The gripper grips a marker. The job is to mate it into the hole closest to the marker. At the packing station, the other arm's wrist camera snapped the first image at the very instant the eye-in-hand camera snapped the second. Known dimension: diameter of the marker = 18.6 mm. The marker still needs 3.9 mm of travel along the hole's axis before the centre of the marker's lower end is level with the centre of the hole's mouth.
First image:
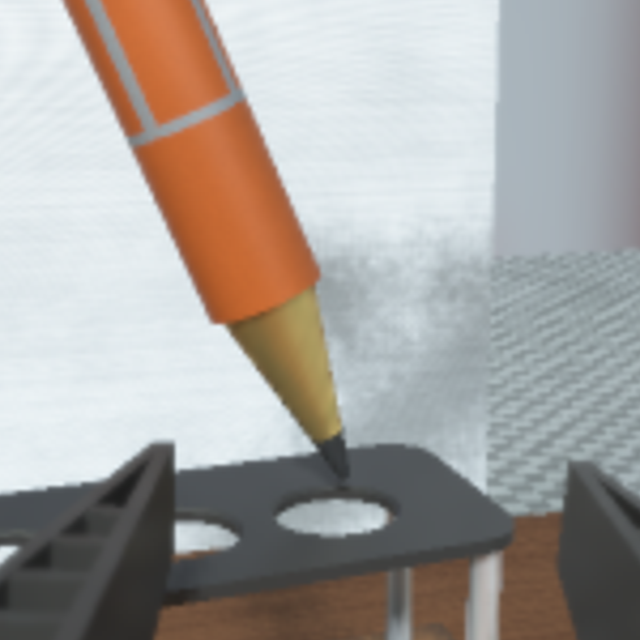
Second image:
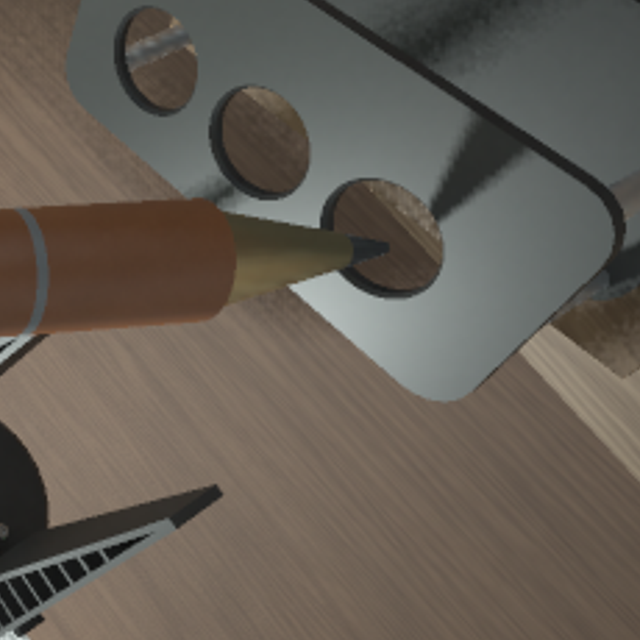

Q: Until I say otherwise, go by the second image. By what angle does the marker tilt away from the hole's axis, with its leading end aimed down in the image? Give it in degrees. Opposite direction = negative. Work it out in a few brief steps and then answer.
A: Leading end at (385, 248)
50 mm back along its center line: (84, 267)
If it were straight, that would be at (137, 385)
The difference has a component of 129.6 px up in the image
At about 6.99 px/mm, that's 129.6 / 6.99 = 18.5 mm
Its rear end leans asin(18.5 / 50) = 22° that way, so its leading end points down in the image
Final answer: 22
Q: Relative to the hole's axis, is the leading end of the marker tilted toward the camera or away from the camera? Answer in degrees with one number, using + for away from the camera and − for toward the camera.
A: -1
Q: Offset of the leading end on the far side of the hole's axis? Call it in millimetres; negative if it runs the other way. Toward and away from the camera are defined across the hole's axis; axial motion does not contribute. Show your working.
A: The second image: leading end at (385, 248), hole at (378, 239)
The first image: leading end at (345, 476), hole at (335, 508)
Let g be the gap along the axis, d the offset away from the second image's camera, and s the offset downward in the second image
s ≈ 1.6 mm
In the second image it looks -0.1 mm out along the axis: 0.69 g + 0.72 d = -0.1
In the first image it looks 5.1 mm out along the axis: 0.93 g - 0.38 d - 0.01 s = 5.1
Solving: g = 3.9 mm, d = -3.9 mm
Final answer: -3.9
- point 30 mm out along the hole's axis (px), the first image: (332, 325)
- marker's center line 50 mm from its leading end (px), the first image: (216, 186)
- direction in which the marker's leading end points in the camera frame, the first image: [0.37, 0.86, 0.34]
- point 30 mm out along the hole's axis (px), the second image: (239, 316)
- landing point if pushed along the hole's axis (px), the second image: (402, 238)
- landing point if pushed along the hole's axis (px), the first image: (345, 499)
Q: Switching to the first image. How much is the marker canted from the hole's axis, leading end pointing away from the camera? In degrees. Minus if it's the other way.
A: 1
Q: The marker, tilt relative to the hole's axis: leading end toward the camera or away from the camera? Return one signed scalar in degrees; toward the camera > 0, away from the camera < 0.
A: -1
